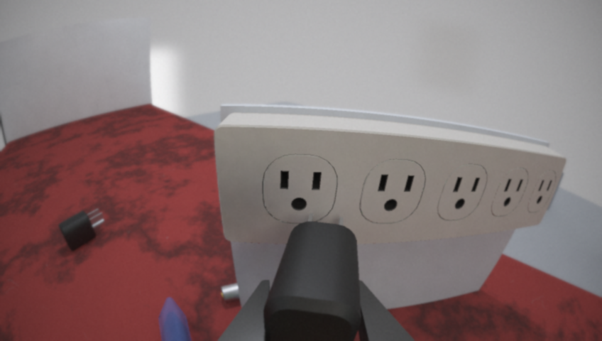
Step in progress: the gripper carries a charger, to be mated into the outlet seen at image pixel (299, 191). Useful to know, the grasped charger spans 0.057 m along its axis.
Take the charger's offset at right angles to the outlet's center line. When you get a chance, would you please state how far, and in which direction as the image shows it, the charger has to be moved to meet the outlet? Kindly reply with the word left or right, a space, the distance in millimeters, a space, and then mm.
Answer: left 8 mm

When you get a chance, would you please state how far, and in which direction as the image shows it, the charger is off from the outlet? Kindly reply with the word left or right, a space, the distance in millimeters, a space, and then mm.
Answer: right 8 mm

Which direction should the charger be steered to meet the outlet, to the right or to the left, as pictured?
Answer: It should be steered to the left.

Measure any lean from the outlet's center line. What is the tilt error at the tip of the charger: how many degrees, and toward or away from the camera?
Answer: 8.1° away from the camera

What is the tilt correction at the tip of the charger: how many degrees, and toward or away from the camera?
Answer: 8.1° toward the camera

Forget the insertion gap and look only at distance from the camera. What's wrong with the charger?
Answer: Too far from the camera.

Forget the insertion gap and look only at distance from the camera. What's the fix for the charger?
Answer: Move it toward the camera.

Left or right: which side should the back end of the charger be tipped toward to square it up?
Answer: Right

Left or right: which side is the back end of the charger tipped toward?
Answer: Left

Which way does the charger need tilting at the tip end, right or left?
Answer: Left
